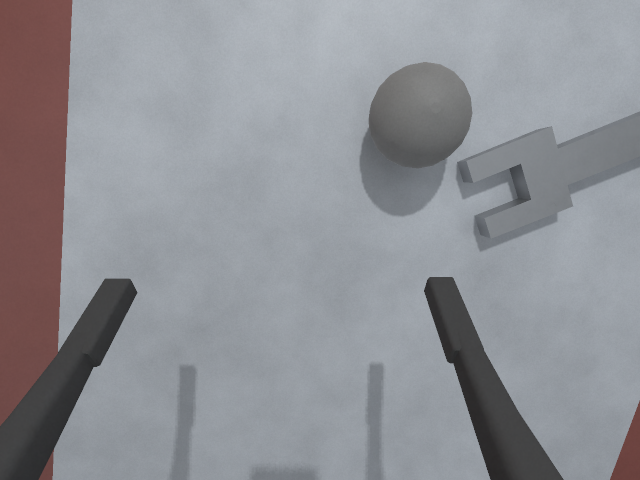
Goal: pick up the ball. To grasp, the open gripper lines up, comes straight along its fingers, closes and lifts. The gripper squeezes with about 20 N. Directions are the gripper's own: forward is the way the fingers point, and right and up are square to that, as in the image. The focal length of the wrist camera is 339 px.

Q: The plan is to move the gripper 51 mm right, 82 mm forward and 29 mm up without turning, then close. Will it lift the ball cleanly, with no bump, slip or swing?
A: Yes.

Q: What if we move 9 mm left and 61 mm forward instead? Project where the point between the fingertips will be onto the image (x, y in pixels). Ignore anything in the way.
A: (271, 184)

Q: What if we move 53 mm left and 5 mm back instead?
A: (107, 296)

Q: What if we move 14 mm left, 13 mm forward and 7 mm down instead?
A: (244, 270)

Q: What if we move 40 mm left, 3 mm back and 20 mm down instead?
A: (168, 330)
